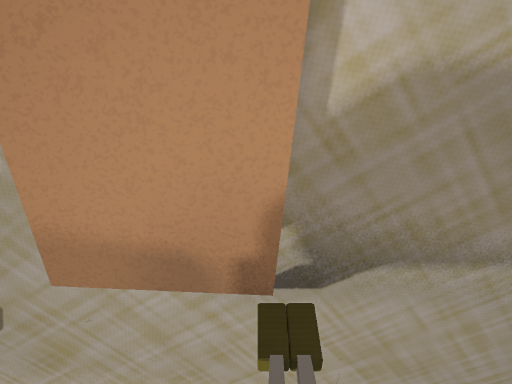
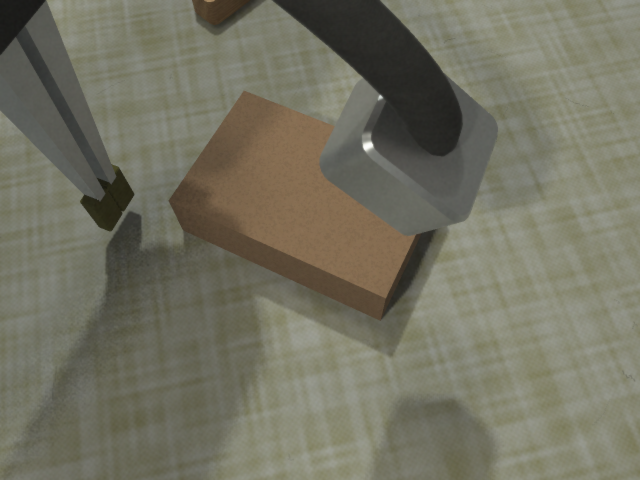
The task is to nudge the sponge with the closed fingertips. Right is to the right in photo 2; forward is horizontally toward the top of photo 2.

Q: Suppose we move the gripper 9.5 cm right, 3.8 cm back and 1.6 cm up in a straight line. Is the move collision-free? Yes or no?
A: No
